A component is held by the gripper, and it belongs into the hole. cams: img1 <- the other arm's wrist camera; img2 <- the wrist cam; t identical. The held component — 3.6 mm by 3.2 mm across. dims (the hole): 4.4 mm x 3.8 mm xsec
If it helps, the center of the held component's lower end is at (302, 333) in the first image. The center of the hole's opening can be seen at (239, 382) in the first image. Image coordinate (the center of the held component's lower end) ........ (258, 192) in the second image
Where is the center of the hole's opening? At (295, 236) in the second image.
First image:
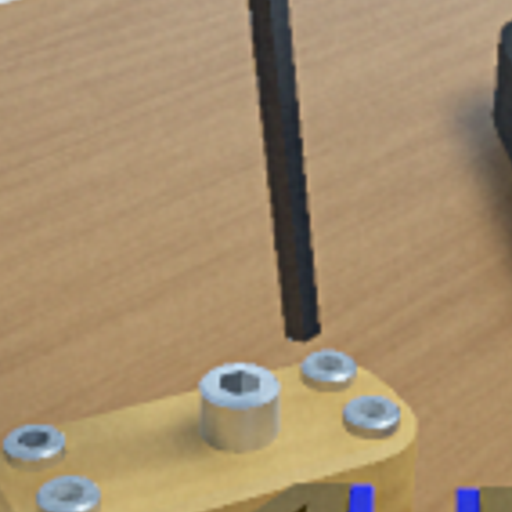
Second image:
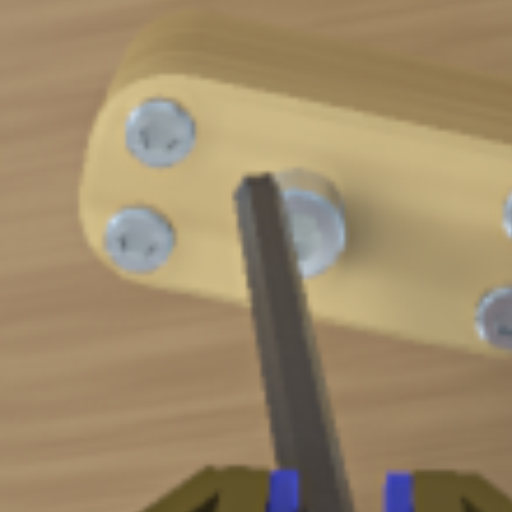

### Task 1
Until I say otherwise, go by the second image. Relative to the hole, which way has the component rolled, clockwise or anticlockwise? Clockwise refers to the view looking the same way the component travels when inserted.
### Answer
anticlockwise
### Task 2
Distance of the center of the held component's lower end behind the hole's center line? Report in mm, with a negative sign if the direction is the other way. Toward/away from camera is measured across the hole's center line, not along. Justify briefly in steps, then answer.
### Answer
The second image: tip at (258, 192), hole at (295, 236)
The first image: tip at (302, 333), hole at (239, 382)
Let g be the gap along the axis, d the offset away from the second image's camera, and s the offset to the right in the second image
s ≈ -3.2 mm
In the second image it looks -2.9 mm out along the axis: 0.35 g + 0.94 d + 0.03 s = -2.9
In the first image it looks 4.4 mm out along the axis: 0.84 g + 0.47 d - 0.27 s = 4.4
Solving: g = 7.4 mm, d = -5.7 mm
So: -5.7
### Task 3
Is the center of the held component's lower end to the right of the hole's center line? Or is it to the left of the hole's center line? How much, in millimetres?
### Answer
left, 3.2 mm
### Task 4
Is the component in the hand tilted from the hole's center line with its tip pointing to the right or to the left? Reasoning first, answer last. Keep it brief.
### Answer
Tip at (258, 192)
30 mm back along its center line: (292, 372)
If it were straight, that would be at (232, 363)
The difference has a component of 60.9 px to the right
At about 17.15 px/mm, that's 60.9 / 17.15 = 3.6 mm
Its back end leans asin(3.6 / 30) = 7° that way, so its tip points to the left
So: left
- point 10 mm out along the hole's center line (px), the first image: (239, 289)
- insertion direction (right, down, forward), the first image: [-0.06, 0.87, 0.50]
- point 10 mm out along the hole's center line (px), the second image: (291, 285)
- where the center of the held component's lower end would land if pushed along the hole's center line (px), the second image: (263, 160)
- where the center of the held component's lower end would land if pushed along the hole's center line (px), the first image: (301, 402)
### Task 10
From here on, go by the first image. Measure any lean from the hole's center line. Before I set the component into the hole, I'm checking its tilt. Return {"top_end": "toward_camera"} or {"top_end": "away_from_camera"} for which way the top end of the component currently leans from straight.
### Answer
{"top_end": "toward_camera"}
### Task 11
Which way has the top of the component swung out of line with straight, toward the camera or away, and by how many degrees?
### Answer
Toward the camera, 3°
